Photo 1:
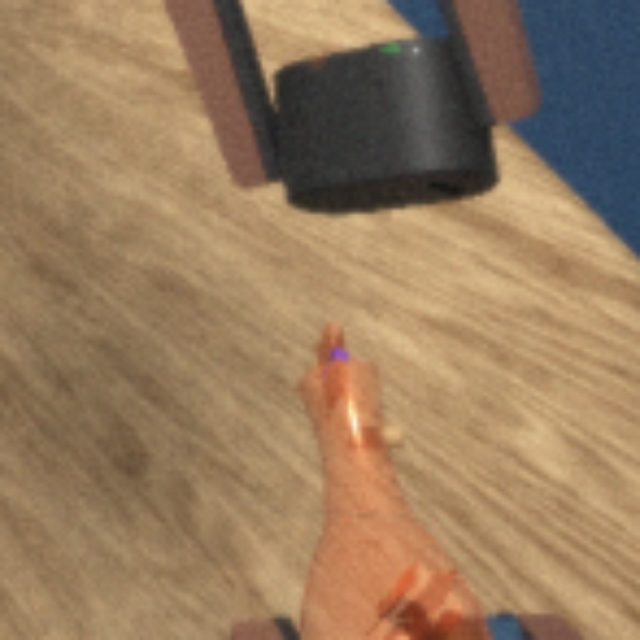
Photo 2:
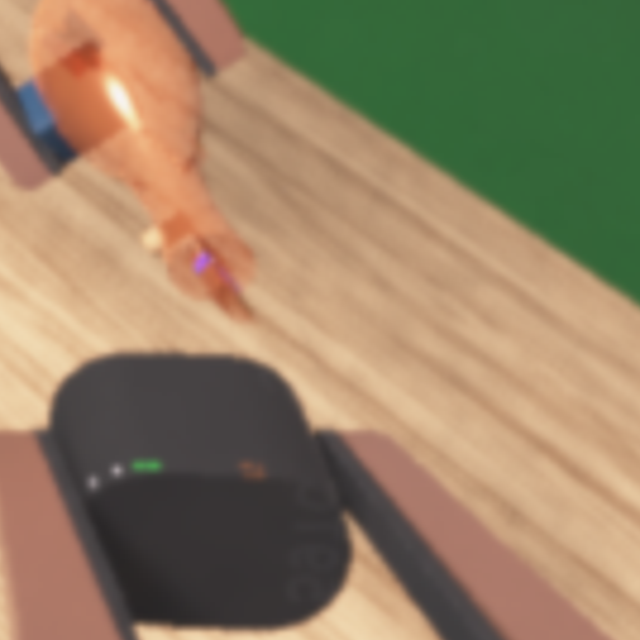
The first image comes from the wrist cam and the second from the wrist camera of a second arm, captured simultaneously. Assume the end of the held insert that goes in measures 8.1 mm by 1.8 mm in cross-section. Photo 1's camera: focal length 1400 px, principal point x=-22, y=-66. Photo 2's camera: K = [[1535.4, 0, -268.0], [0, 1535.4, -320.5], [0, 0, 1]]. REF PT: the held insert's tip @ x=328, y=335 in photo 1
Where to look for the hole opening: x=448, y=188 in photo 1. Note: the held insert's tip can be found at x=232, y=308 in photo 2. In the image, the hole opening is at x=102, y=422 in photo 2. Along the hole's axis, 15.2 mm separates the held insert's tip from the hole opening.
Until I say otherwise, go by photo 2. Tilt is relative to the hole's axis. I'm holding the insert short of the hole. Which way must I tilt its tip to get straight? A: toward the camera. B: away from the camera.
A
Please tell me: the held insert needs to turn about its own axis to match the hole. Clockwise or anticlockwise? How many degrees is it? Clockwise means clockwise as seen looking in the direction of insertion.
Anticlockwise, 38°
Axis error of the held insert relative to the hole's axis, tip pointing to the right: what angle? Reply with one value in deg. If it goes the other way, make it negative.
+8
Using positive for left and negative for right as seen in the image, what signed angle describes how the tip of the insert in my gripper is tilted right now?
-8°
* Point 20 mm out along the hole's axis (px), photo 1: x=475, y=368
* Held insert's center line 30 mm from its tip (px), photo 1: x=387, y=612
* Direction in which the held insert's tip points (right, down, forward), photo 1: [-0.04, -0.78, 0.63]
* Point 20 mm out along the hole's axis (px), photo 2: x=75, y=290
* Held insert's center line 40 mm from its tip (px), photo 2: x=105, y=55
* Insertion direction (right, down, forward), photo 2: [-0.08, 0.28, -0.96]
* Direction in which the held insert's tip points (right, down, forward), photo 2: [0.13, 0.47, -0.88]
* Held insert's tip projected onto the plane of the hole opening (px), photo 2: x=268, y=411
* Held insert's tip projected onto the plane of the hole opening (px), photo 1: x=314, y=205
